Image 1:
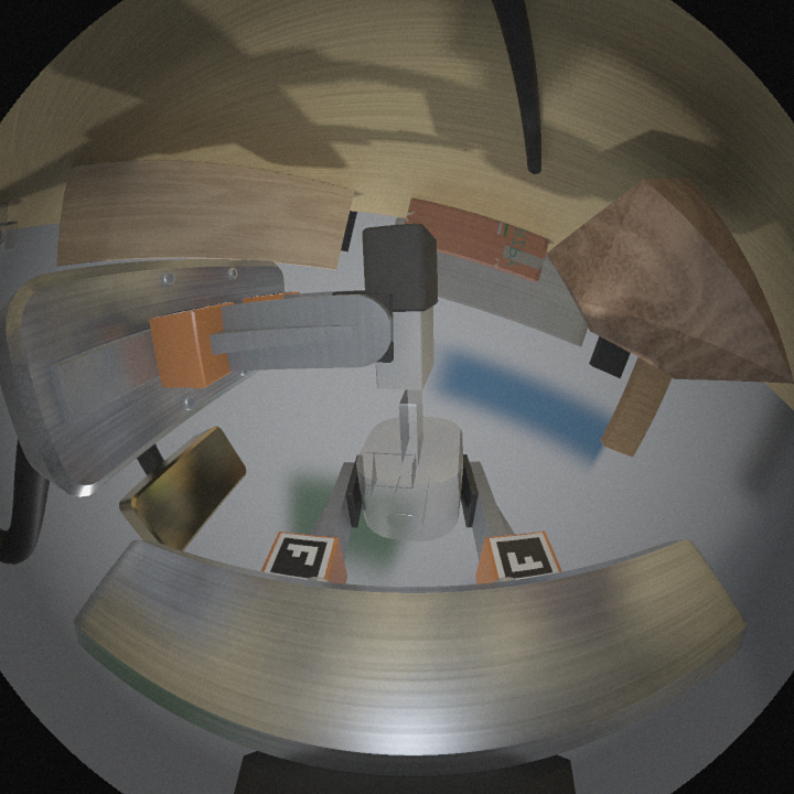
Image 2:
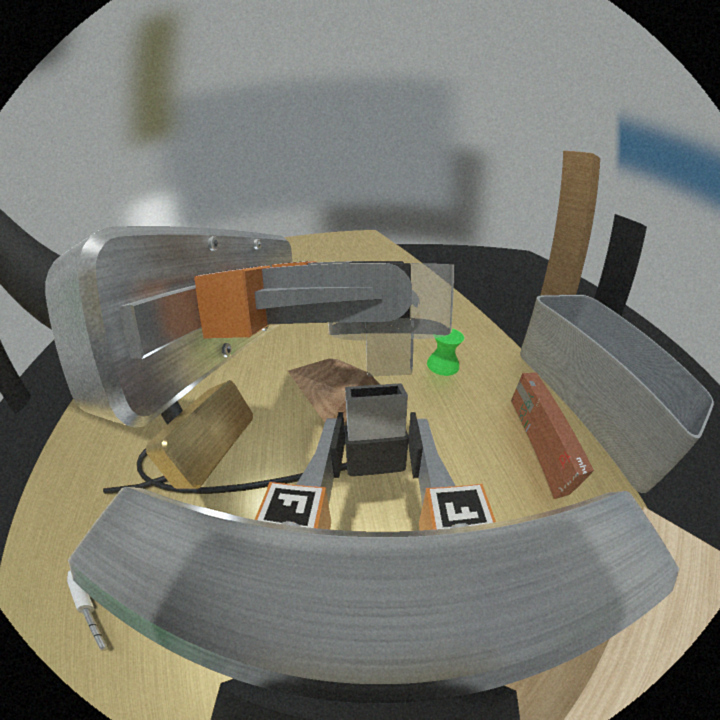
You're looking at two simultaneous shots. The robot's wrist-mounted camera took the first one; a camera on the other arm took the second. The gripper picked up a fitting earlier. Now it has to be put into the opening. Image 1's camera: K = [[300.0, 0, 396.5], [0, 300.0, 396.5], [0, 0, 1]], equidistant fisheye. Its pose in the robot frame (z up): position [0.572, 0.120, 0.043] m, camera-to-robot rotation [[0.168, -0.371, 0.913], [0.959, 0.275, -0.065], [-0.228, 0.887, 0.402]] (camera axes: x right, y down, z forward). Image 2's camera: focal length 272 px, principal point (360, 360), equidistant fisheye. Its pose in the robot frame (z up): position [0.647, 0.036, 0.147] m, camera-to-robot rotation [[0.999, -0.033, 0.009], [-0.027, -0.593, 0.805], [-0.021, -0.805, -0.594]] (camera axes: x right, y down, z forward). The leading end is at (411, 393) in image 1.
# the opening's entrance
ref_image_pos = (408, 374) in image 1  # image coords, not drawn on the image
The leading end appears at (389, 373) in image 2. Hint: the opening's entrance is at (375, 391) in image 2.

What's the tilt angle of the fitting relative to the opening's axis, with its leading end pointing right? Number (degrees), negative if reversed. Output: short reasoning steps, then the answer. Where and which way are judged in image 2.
Leading end at (389, 373)
10 mm back along its center line: (389, 348)
If it were straight, that would be at (389, 349)
The difference has a component of 0.1 px left
At about 2.63 px/mm, that's 0.1 / 2.63 = 0.0 mm
Its tail end leans asin(0.0 / 10) = 0° that way
Final answer: 0

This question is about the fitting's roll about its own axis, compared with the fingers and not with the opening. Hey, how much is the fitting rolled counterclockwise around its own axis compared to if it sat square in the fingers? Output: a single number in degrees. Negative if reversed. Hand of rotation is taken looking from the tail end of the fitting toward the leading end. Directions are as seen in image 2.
8

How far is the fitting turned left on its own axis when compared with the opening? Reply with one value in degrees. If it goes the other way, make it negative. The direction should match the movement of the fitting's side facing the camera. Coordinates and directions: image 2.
4

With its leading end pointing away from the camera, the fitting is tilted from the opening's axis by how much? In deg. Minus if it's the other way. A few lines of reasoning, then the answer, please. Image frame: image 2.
If it were straight, the fitting would be seen about 66° from end-on
It's seen about 67° from end-on
Its tail end leans 67 - 66 = 1° away from the camera, so its leading end points towards the camera
Final answer: -1

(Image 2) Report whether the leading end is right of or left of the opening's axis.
Right

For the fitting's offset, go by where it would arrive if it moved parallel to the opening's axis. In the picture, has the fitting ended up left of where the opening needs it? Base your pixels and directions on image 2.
No

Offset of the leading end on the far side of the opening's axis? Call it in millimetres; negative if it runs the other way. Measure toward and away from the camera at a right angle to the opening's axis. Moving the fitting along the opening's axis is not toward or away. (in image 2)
0.5
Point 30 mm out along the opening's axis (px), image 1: (410, 462)
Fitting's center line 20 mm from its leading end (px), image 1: (413, 448)
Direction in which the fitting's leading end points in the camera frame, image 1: [-0.05, -0.93, -0.36]
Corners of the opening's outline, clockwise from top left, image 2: (350, 388), (397, 385), (401, 394), (351, 397)
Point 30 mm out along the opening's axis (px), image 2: (374, 317)
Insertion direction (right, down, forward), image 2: [0.03, 0.93, 0.36]
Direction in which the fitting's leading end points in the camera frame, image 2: [0.03, 0.94, 0.34]
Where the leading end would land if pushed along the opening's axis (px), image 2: (388, 390)
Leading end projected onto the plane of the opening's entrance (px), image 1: (410, 369)

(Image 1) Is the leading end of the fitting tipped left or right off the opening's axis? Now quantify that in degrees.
1° left
